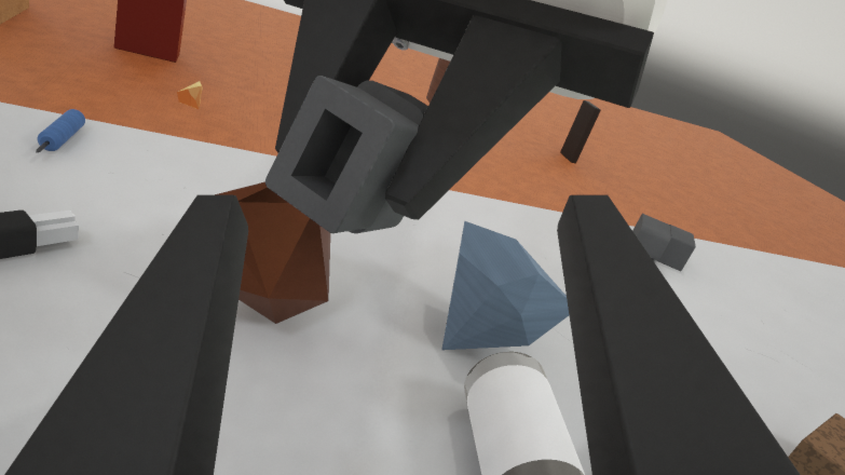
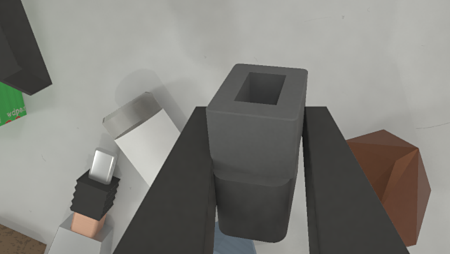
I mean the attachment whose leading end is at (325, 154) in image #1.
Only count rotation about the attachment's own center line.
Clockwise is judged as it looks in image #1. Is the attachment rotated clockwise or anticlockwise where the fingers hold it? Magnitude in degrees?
clockwise, 12°
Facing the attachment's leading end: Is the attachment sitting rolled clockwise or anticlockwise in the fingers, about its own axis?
clockwise
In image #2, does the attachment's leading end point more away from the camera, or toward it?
toward
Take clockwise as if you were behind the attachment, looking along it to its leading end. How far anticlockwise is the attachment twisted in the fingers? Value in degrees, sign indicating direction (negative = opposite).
12
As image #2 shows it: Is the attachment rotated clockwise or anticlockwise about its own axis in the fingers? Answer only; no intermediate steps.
clockwise
